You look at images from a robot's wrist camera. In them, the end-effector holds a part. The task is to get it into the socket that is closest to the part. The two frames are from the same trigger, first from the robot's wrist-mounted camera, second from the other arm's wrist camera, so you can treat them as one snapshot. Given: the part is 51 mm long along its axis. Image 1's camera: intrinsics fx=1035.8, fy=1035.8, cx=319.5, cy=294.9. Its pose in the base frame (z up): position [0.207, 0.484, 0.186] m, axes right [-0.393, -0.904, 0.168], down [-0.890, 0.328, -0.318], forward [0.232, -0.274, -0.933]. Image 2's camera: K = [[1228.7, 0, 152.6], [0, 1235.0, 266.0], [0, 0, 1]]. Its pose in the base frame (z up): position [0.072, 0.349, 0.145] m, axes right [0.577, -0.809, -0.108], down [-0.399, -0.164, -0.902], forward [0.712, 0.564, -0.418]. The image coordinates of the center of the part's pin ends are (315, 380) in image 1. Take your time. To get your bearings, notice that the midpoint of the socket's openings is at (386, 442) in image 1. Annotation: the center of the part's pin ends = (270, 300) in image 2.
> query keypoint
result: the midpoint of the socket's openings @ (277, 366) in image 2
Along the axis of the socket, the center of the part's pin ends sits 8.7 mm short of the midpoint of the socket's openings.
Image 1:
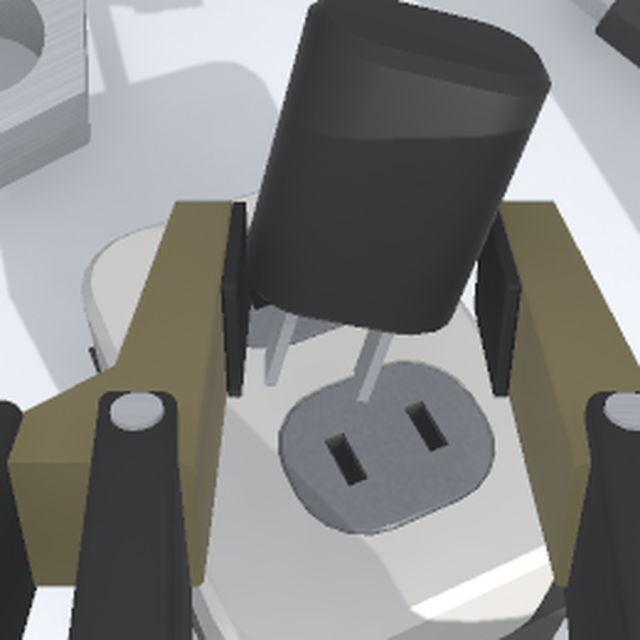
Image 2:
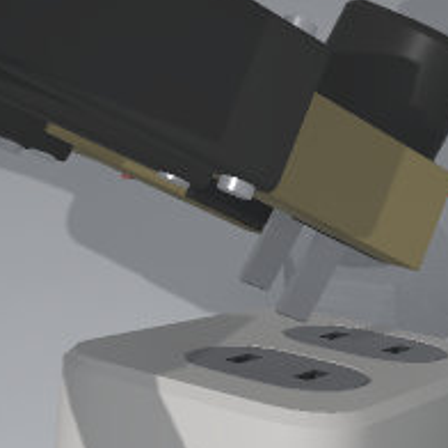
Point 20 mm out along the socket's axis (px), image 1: (398, 364)
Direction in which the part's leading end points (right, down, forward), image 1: [-0.26, 0.78, 0.57]
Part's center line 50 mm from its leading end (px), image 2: (415, 32)
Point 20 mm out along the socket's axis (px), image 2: (290, 244)
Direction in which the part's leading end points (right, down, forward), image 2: [-0.45, 0.87, 0.20]
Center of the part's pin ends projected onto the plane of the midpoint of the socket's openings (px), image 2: (265, 350)
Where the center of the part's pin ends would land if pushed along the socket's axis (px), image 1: (313, 412)
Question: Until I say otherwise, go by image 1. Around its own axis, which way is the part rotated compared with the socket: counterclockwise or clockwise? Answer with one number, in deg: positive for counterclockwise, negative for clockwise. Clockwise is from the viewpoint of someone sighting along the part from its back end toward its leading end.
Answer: -25
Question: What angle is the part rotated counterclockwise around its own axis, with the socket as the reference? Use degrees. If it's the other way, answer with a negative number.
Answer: -25
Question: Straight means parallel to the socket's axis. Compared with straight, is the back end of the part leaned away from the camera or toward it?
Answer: Away from the camera
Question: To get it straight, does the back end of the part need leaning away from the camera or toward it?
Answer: Toward the camera
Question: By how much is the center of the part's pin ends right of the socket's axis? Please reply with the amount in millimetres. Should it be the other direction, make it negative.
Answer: -11
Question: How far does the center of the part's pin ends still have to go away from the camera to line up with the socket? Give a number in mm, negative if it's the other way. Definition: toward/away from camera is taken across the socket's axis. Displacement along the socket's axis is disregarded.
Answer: -4
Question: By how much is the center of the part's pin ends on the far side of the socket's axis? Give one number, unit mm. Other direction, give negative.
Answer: 4
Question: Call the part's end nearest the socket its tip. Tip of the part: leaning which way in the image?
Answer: Left
